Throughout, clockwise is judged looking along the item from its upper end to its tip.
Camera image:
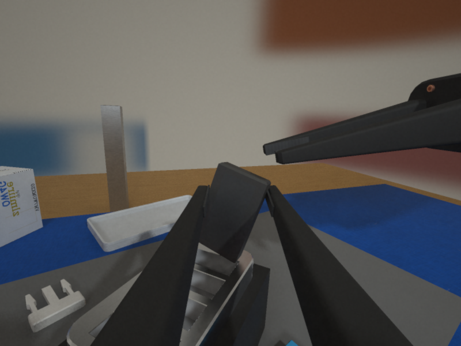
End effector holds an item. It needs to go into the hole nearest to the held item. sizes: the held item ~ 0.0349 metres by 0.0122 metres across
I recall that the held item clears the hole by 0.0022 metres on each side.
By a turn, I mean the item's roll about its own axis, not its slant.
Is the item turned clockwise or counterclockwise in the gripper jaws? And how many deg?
clockwise, 23.0°
